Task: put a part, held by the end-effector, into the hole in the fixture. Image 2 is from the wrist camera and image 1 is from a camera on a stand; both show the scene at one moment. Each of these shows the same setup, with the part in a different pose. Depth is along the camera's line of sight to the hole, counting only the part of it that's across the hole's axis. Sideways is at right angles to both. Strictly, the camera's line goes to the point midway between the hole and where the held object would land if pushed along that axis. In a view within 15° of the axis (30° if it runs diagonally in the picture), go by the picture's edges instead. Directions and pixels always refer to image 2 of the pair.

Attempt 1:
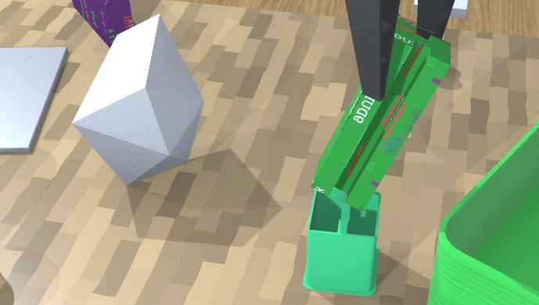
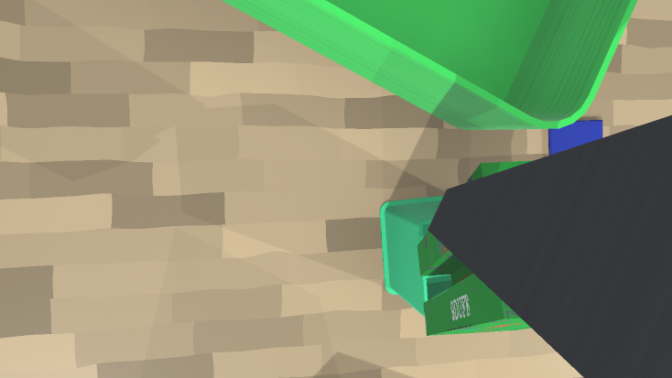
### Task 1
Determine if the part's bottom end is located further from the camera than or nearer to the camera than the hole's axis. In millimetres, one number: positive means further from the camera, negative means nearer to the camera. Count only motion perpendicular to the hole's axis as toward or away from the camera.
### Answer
-4
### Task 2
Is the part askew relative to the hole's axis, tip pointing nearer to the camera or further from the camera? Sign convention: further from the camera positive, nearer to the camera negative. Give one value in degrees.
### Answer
+21
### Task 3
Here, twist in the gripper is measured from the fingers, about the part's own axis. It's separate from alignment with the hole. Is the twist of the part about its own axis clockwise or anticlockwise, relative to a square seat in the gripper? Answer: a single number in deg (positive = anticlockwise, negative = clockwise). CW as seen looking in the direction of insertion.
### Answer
+25
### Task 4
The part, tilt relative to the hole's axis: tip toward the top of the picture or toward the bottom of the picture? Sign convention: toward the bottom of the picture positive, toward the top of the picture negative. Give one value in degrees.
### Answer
+13

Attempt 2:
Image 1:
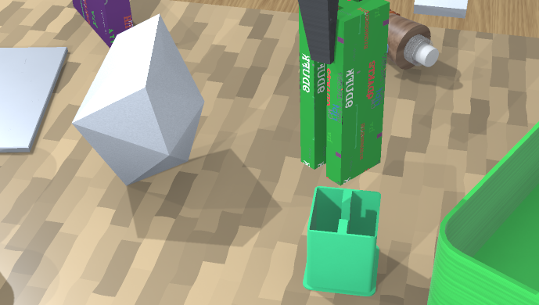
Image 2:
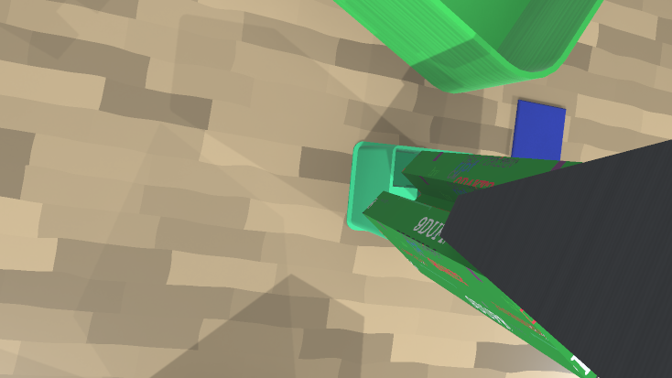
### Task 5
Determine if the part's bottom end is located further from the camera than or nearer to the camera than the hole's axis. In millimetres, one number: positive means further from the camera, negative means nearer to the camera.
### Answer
-14
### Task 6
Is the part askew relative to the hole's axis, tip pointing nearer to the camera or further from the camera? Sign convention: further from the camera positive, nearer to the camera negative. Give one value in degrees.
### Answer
+4
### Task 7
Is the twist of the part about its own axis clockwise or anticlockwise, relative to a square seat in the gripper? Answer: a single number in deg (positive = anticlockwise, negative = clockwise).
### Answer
-18
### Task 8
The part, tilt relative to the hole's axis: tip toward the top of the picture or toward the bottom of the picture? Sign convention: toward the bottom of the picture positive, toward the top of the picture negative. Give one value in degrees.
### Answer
-2

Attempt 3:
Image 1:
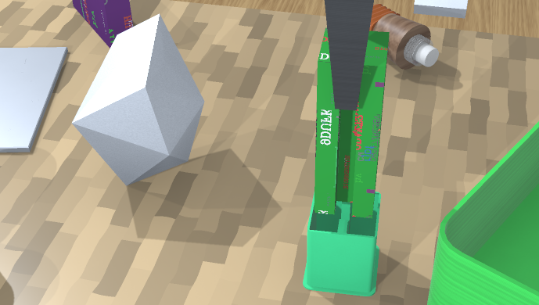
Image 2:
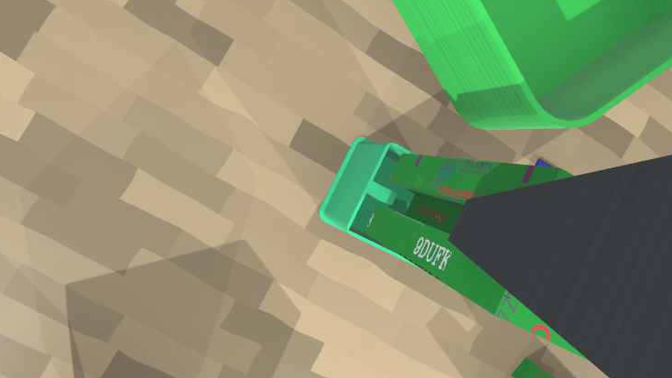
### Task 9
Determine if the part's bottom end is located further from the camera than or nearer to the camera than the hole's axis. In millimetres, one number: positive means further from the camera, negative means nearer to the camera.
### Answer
0
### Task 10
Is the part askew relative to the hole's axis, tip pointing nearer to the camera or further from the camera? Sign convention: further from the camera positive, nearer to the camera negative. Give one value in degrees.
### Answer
0
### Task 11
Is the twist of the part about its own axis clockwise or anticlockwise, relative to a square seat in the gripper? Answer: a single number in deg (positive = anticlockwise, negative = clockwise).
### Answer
0
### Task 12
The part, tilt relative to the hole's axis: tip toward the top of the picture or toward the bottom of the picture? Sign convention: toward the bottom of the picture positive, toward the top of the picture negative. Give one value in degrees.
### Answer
0

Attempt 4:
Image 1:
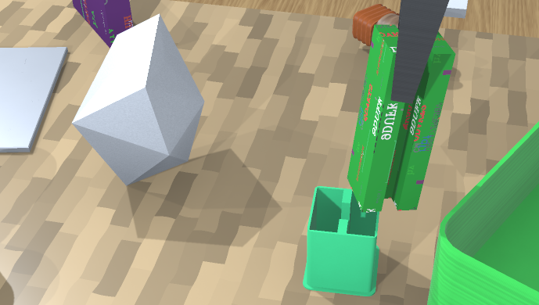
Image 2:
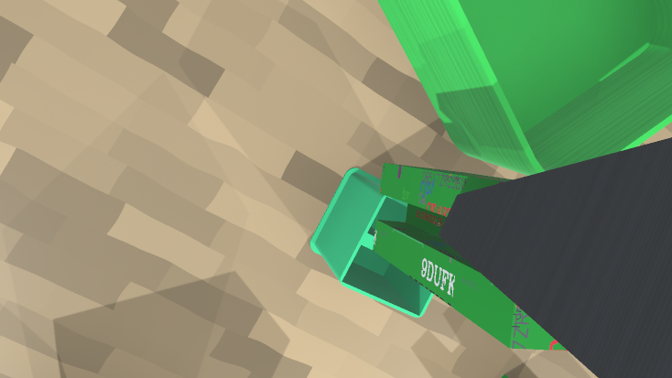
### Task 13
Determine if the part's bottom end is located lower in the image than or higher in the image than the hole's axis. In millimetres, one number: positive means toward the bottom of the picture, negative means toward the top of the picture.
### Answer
-20
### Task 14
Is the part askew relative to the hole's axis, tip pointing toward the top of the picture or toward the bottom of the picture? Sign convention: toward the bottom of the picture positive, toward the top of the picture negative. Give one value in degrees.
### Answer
+7
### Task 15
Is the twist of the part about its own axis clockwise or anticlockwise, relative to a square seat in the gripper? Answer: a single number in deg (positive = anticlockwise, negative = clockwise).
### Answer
+20
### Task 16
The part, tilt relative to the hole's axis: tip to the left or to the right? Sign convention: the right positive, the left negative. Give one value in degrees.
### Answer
+2

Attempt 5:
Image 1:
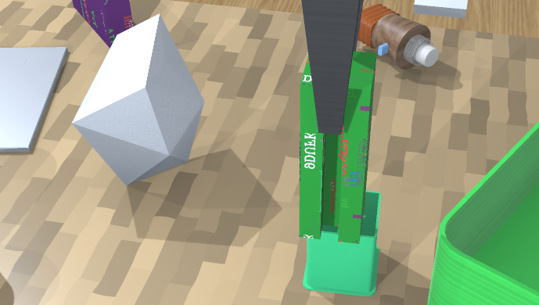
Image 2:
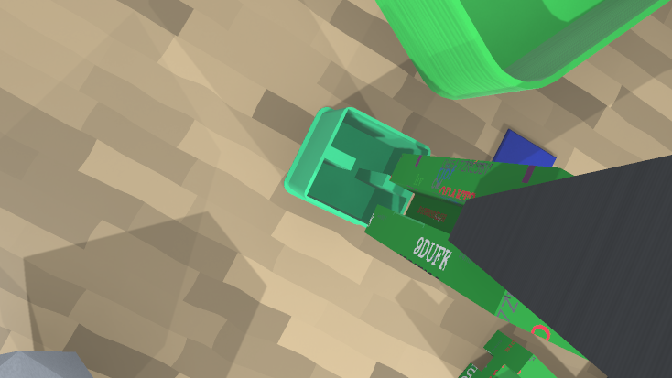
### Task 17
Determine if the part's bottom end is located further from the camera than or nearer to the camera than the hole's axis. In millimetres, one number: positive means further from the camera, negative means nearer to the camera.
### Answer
+19
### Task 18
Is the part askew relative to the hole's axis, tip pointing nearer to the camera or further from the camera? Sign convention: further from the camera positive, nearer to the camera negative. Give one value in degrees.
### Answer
0
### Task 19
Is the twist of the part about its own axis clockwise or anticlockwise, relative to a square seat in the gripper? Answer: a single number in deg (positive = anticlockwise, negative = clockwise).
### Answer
0
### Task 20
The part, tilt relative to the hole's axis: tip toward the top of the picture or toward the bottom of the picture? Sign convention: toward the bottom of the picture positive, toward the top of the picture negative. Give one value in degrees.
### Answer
0
